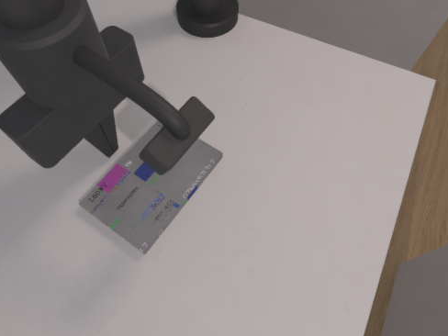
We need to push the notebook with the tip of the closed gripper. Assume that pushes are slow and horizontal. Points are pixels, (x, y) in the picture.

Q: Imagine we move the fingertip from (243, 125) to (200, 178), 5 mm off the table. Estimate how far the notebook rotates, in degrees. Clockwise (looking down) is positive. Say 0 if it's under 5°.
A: 17
